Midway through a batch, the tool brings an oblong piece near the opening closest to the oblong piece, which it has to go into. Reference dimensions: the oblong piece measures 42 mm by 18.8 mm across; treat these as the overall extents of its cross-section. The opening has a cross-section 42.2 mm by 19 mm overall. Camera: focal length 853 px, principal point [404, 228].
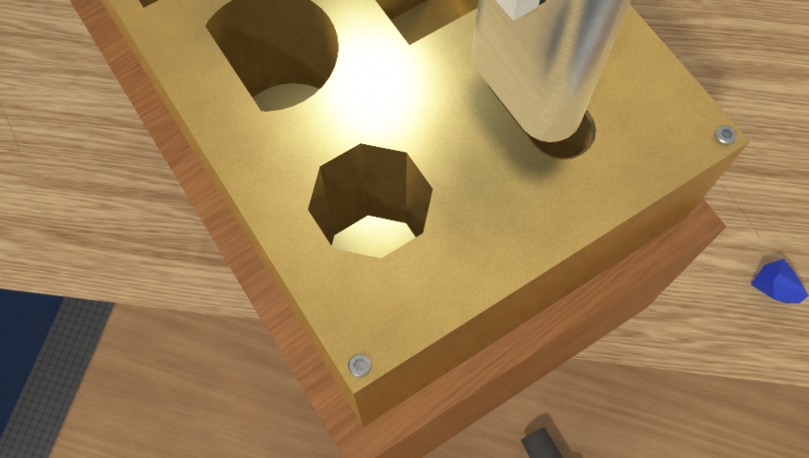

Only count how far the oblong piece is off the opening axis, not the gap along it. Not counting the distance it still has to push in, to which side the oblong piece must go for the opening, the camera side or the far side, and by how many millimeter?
To the far side, 3.7 mm.
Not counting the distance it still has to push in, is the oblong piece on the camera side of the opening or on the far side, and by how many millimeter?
On the camera side, 3.7 mm.
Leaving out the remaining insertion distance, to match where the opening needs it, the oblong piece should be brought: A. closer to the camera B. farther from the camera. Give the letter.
B
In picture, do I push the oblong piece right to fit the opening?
Yes
